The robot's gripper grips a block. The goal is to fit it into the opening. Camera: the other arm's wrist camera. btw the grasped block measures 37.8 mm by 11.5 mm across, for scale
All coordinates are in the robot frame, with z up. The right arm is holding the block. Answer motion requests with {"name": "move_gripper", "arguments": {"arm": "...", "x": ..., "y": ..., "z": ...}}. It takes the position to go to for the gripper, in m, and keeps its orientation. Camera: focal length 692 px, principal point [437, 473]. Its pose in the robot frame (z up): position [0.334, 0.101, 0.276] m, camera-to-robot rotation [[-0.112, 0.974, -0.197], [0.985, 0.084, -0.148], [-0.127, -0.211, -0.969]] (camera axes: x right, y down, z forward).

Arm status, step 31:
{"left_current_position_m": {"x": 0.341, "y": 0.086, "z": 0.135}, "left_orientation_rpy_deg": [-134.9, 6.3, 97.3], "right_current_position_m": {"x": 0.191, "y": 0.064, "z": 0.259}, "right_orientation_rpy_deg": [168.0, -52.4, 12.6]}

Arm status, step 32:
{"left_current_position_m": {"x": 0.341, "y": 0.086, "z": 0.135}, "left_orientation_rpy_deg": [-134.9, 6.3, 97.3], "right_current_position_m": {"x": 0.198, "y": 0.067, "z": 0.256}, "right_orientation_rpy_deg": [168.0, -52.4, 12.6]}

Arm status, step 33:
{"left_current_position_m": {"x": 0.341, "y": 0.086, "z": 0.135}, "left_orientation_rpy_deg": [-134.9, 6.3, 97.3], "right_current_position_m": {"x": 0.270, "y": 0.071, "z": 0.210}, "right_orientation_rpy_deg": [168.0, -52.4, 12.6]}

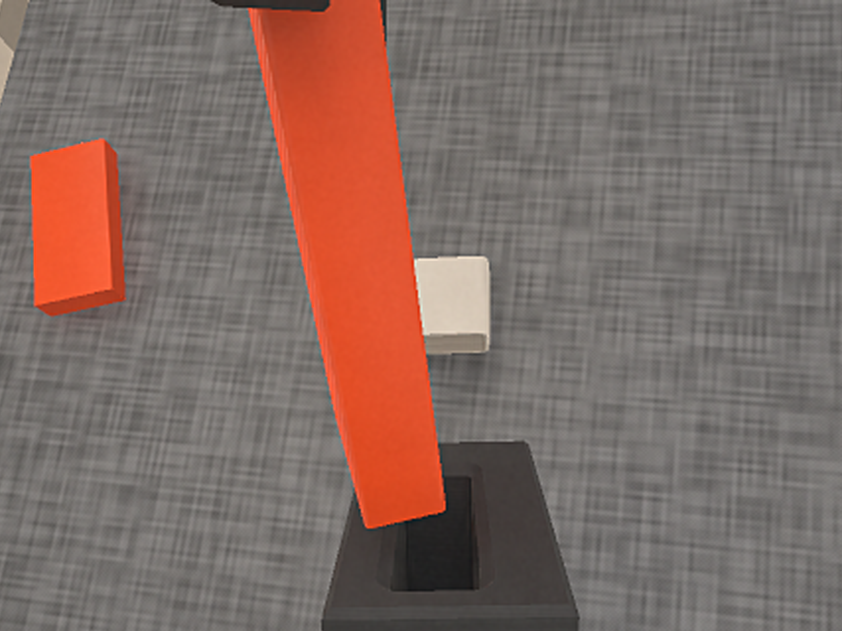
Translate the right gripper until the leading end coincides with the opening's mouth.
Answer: {"name": "move_gripper", "arguments": {"arm": "right", "x": 0.278, "y": 0.079, "z": 0.202}}
